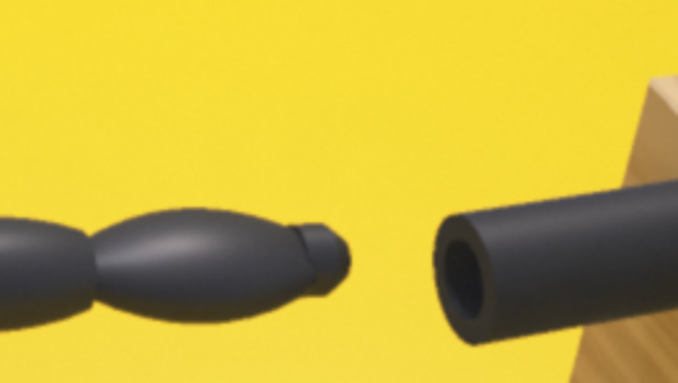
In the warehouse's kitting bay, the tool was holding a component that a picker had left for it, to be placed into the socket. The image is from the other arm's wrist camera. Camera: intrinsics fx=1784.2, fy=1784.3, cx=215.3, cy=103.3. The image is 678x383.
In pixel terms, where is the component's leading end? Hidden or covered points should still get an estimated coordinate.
[341, 259]
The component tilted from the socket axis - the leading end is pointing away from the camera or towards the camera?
Away
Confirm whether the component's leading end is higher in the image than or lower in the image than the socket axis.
Higher
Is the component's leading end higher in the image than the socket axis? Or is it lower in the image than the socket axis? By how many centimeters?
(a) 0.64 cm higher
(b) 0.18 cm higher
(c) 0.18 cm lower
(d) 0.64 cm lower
a
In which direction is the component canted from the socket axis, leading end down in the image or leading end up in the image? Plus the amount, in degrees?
Down, 6°
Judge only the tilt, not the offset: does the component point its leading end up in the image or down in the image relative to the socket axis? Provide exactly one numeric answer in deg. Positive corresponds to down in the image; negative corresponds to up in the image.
6
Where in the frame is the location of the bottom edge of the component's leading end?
[343, 280]
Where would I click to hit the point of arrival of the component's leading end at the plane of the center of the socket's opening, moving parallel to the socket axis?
[442, 242]
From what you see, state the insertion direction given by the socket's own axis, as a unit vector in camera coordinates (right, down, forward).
[0.94, -0.12, 0.33]
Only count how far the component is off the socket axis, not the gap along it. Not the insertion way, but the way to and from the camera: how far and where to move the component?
5.2 mm closer to the camera
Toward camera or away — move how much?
5.2 mm toward the camera.
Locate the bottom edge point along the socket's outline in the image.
[470, 321]
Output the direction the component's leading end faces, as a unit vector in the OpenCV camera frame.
[0.92, 0.00, 0.40]
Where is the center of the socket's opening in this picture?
[463, 279]
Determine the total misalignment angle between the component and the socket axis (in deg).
8°
